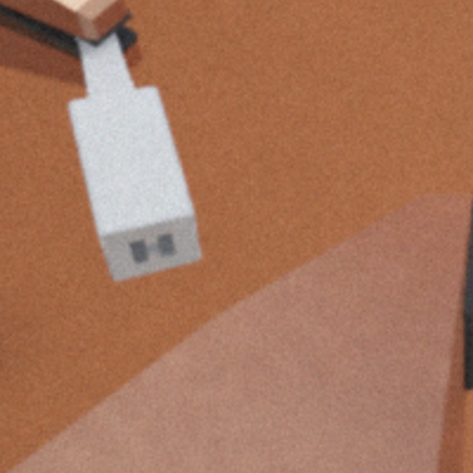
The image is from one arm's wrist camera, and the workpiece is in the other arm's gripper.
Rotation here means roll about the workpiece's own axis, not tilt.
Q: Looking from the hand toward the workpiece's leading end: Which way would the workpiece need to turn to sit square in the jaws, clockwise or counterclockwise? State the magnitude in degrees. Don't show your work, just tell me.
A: 5° clockwise
